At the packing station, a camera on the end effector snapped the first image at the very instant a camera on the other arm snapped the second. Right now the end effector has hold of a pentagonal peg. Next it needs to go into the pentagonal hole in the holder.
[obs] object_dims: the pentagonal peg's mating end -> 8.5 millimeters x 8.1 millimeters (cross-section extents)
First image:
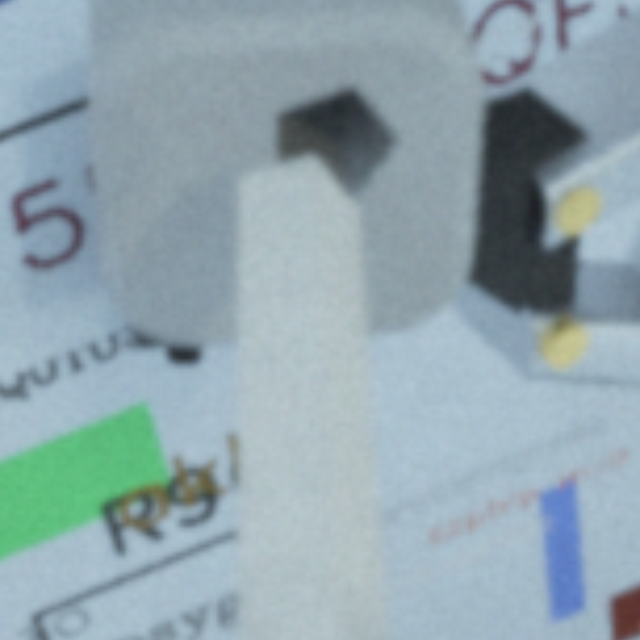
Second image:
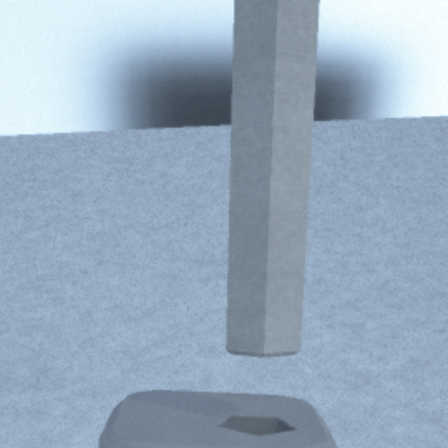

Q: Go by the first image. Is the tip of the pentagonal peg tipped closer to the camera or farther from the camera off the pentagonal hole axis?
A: closer
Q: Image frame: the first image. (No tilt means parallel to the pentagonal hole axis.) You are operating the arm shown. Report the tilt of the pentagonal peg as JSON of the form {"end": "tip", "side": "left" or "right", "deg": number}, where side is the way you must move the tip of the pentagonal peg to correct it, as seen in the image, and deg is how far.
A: {"end": "tip", "side": "left", "deg": 3}
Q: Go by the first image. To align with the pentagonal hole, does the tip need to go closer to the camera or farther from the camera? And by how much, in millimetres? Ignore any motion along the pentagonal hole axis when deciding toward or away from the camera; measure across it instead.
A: 1 mm farther
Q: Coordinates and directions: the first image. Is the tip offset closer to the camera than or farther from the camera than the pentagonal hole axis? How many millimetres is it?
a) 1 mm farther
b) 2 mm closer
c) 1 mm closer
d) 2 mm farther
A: c
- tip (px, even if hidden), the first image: (291, 204)
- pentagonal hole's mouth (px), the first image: (332, 146)
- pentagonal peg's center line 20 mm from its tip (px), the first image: (297, 397)
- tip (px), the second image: (262, 353)
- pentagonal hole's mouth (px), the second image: (256, 424)
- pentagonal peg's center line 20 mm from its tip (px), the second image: (269, 164)
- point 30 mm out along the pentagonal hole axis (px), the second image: (278, 135)
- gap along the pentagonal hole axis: 8 mm
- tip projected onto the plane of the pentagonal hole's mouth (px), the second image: (257, 416)
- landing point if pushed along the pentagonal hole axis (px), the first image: (283, 145)
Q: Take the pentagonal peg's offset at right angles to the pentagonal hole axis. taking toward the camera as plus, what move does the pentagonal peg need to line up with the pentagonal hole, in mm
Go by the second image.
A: +3 mm
